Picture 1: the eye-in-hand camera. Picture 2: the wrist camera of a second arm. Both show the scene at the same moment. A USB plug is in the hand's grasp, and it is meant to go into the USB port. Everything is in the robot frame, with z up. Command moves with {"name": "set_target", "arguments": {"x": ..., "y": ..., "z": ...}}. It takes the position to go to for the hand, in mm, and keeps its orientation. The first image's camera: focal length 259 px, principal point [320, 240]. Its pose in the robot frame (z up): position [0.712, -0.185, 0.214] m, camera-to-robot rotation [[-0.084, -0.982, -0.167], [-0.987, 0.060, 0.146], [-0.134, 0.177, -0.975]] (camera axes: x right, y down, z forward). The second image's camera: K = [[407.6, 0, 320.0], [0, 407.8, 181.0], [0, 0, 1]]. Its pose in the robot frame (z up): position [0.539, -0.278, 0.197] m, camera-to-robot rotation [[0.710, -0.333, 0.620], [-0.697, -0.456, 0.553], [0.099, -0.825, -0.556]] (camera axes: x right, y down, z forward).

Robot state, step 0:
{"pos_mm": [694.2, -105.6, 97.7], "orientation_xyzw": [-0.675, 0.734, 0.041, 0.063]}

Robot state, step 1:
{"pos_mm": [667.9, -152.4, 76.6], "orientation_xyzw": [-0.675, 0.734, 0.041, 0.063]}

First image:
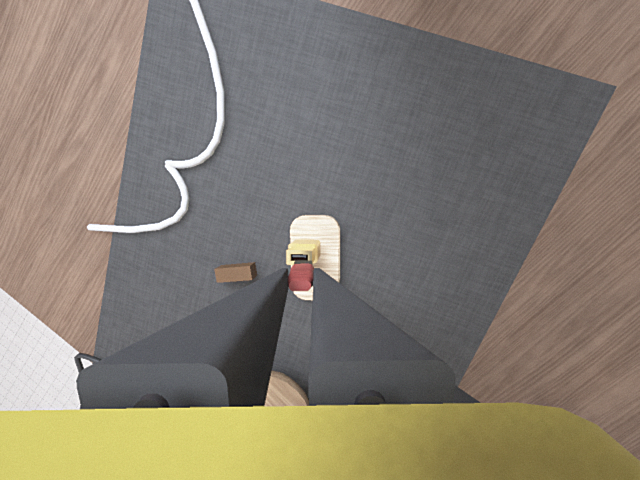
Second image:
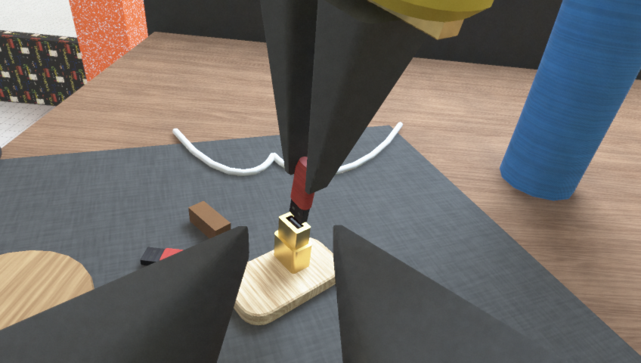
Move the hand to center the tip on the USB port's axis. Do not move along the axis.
{"name": "set_target", "arguments": {"x": 670.2, "y": -147.8, "z": 76.6}}
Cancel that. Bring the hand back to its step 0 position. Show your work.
Now at [667.9, -152.4, 76.6]
Move by [26.3, 46.8, 21.1]
x: 667.9 + 26.3 = 694.2
y: -152.4 + 46.8 = -105.6
z: 76.6 + 21.1 = 97.7
Answer: {"name": "set_target", "arguments": {"x": 694.2, "y": -105.6, "z": 97.7}}
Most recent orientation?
[-0.675, 0.734, 0.041, 0.063]
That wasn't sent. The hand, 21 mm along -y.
{"name": "set_target", "arguments": {"x": 667.9, "y": -173.4, "z": 76.6}}
